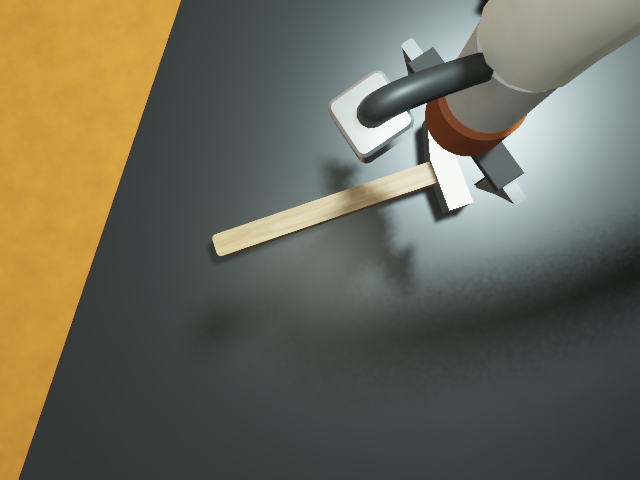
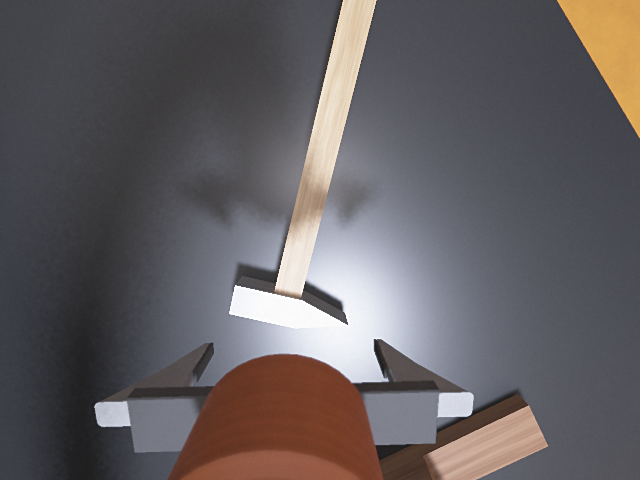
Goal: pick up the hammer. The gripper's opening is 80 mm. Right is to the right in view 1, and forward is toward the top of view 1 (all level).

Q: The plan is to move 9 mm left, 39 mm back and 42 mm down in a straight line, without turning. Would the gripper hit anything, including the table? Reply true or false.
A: false
